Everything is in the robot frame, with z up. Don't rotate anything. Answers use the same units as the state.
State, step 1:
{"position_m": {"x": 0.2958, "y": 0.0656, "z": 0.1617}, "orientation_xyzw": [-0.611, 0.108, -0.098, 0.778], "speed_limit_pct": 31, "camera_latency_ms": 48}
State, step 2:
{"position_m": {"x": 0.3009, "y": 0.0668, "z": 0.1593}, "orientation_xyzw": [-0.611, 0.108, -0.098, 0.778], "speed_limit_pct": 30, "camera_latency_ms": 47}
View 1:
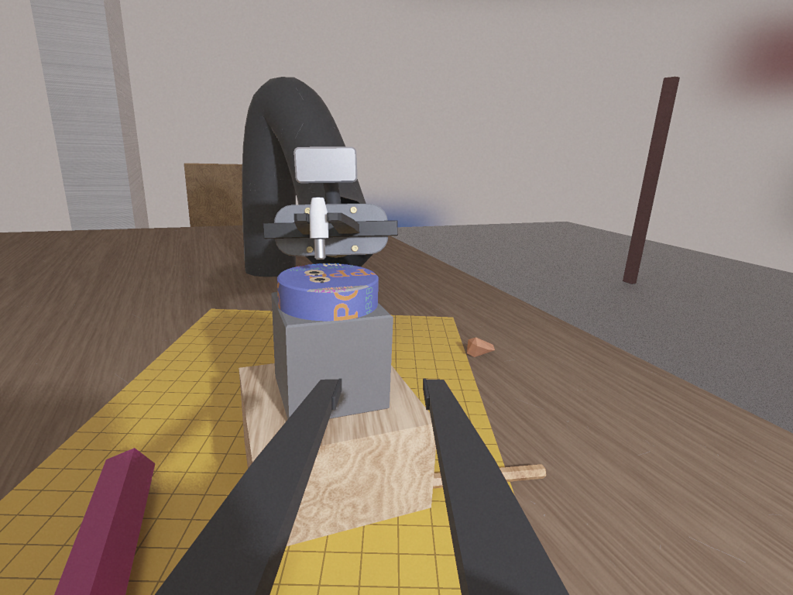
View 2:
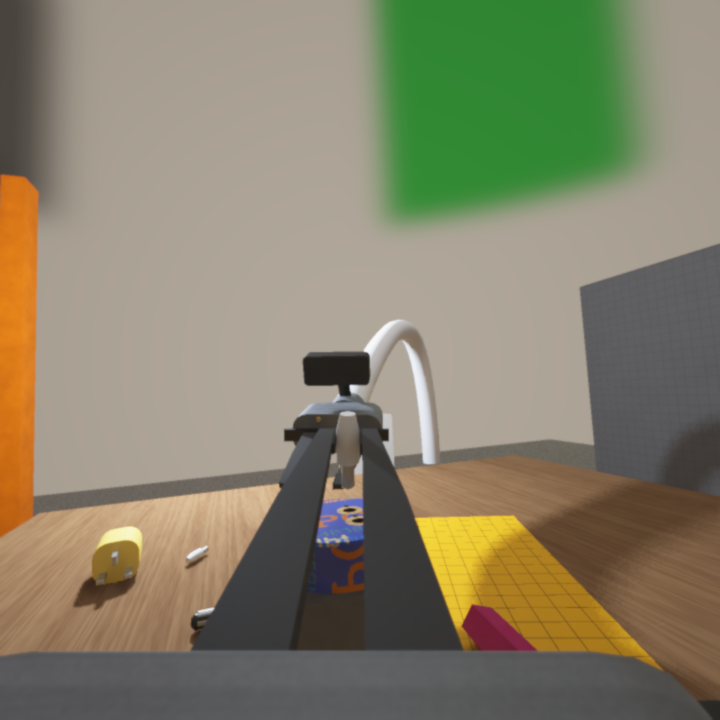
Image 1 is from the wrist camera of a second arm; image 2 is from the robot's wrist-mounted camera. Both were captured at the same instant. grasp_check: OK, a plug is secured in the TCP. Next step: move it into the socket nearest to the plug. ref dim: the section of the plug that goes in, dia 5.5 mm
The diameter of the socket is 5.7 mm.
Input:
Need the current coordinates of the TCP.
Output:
{"x": 0.3009, "y": 0.0668, "z": 0.1593}
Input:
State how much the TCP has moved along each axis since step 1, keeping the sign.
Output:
{"x": 0.0051, "y": 0.0012, "z": -0.0024}
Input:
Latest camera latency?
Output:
47 ms
